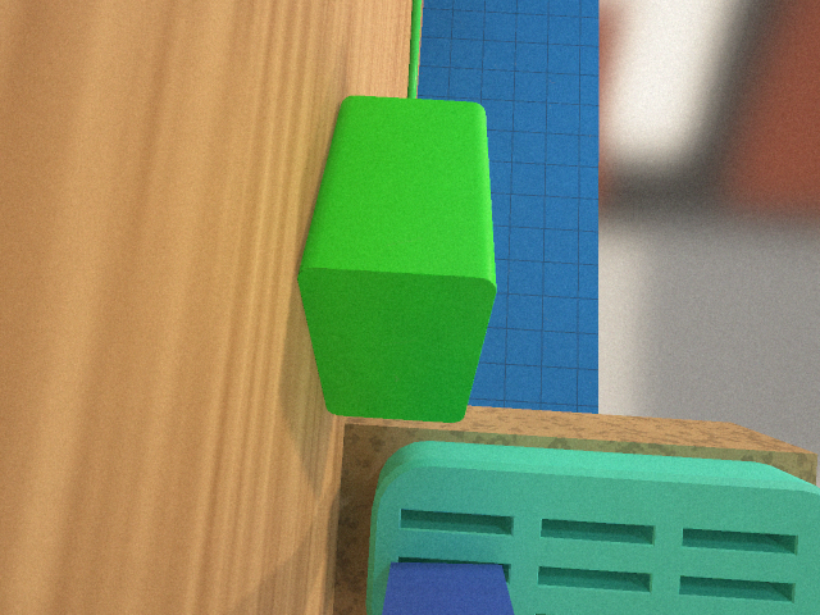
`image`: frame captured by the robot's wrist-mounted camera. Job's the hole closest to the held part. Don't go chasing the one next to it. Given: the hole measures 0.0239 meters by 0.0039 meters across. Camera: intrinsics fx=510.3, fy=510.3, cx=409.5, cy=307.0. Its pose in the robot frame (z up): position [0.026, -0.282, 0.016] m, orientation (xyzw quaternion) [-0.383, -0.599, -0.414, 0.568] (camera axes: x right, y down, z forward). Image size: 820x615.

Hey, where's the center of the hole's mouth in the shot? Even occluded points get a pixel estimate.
(453, 570)
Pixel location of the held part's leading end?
(446, 571)
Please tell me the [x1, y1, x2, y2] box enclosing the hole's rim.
[397, 557, 509, 583]
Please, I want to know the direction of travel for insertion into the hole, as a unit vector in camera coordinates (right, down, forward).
[0.01, 0.00, 1.00]
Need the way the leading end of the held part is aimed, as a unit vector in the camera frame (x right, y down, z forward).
[0.05, 0.00, 1.00]
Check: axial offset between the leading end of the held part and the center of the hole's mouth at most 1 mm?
yes
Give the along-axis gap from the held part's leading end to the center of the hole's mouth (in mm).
1 mm
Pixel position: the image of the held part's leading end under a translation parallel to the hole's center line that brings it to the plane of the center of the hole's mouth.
(445, 569)
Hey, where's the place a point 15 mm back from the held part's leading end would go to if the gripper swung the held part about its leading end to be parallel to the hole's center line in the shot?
(450, 613)
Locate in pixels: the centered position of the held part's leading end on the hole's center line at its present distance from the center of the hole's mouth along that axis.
(453, 571)
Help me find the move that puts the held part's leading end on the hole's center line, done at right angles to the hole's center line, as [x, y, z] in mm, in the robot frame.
[0.1, 0.0, 1.6]
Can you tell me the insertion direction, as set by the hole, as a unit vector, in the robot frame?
[-0.36, 0.93, 0.00]
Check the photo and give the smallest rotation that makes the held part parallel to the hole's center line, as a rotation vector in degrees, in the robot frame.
[-2, -1, 0]
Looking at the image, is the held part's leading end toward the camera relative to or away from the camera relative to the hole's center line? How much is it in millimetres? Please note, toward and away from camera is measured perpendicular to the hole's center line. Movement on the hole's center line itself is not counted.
0 mm
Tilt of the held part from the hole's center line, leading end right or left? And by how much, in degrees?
right, 2 degrees
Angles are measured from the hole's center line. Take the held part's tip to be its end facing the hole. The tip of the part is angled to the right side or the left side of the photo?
It is angled to the right side.
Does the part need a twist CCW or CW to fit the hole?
It needs a 4° twist CW.
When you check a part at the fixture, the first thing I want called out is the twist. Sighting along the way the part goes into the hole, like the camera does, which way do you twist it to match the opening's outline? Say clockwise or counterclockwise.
clockwise
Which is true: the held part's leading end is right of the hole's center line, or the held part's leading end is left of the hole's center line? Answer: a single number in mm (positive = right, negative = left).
-2
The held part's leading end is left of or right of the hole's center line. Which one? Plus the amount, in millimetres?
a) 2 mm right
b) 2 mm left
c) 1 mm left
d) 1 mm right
b
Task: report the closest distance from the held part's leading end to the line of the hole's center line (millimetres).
2 mm
